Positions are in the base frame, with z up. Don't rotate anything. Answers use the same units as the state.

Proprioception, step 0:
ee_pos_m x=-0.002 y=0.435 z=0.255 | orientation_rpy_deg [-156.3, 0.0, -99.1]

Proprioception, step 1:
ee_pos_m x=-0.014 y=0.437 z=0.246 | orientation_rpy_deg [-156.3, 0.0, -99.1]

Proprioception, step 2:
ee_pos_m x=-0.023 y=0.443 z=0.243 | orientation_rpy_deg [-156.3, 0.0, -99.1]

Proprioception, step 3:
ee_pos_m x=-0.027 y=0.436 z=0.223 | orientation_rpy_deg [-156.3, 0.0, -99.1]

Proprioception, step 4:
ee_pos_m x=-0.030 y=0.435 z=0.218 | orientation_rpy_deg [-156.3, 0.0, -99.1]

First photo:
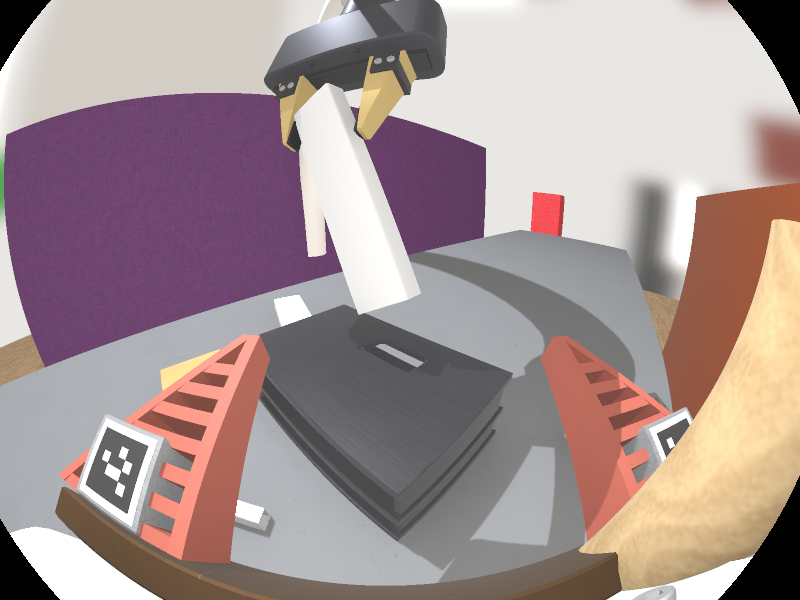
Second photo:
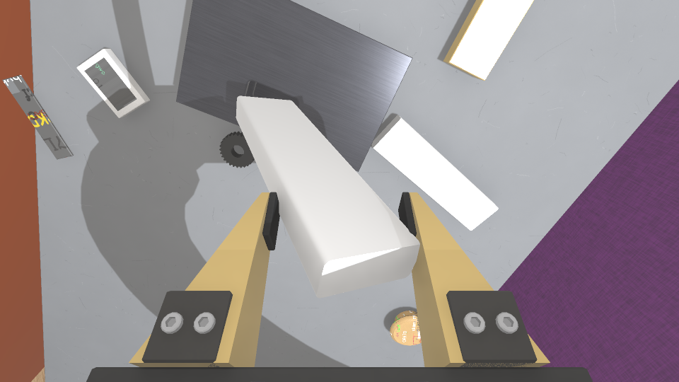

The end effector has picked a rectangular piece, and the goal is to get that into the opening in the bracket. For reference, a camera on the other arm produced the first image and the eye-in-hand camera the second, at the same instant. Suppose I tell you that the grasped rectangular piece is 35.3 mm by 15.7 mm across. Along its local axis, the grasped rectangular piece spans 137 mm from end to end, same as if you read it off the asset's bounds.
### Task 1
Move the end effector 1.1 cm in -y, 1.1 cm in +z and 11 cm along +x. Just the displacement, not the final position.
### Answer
x=0.110 y=-0.011 z=0.011
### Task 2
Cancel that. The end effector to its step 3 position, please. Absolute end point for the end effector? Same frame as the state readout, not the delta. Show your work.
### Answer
Now at x=-0.030 y=0.435 z=0.218
Move by x=0.003 y=0.001 z=0.005
x: -0.030 + 0.003 = -0.027
y: 0.435 + 0.001 = 0.436
z: 0.218 + 0.005 = 0.223
Answer: x=-0.027 y=0.436 z=0.223
